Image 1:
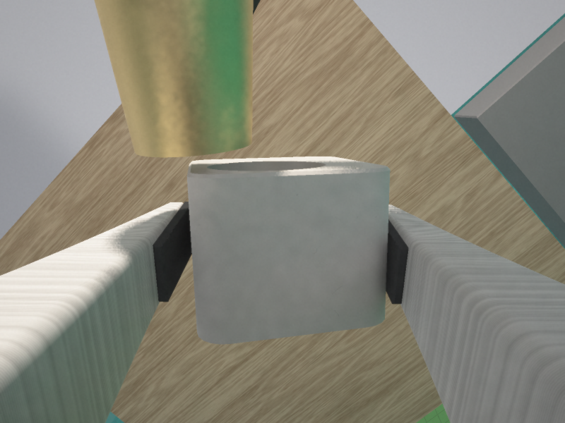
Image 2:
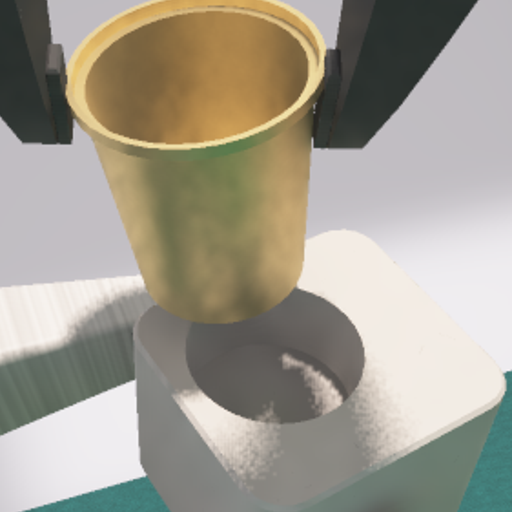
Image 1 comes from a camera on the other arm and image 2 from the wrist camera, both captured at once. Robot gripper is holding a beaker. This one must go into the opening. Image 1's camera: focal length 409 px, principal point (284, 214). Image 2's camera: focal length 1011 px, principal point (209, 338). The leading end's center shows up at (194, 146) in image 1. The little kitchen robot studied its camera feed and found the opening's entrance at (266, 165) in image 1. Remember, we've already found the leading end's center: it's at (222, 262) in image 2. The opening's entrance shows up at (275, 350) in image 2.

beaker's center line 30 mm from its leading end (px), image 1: (178, 10)
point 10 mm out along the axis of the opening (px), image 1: (265, 125)
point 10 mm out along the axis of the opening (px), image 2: (279, 309)
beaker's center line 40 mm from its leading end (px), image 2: (194, 65)
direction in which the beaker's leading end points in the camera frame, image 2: [0.11, 0.64, 0.76]
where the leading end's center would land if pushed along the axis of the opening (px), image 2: (221, 283)
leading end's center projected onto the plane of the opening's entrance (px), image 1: (196, 167)
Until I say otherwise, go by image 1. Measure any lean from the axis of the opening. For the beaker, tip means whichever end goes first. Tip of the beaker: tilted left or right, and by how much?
Right by 3°
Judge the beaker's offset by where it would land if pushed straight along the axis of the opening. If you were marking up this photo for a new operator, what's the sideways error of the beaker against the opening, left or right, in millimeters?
Left, 17.6 mm
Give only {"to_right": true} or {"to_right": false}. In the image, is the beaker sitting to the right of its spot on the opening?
{"to_right": false}
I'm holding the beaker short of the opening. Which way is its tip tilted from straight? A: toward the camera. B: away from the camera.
B
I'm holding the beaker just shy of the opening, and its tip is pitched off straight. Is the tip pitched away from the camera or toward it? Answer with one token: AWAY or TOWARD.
AWAY
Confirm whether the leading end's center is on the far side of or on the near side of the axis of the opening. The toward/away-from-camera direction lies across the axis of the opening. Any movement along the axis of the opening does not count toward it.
near side
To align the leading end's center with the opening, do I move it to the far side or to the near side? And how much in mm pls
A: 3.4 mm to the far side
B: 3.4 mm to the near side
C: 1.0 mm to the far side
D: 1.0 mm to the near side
C
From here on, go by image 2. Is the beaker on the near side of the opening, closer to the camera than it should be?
No
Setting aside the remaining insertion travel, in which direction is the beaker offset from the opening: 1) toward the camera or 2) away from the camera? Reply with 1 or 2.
2
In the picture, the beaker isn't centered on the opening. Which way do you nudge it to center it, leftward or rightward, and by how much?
Rightward, 10.0 mm
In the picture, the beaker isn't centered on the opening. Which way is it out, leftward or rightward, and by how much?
Leftward, 10.0 mm
